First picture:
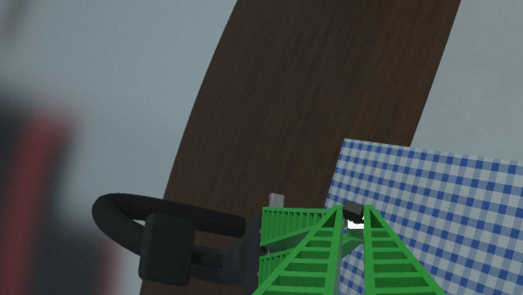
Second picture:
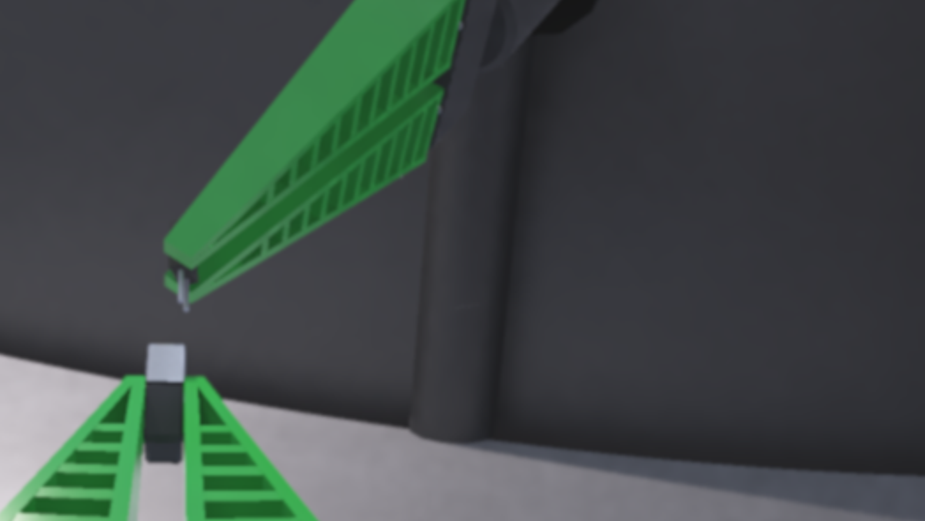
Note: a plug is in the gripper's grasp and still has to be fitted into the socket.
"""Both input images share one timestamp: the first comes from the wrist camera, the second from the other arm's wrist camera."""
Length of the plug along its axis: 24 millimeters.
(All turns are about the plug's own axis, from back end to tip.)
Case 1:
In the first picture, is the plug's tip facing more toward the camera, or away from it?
Away

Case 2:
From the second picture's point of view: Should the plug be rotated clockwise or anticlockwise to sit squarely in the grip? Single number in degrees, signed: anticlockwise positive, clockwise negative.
-20.3
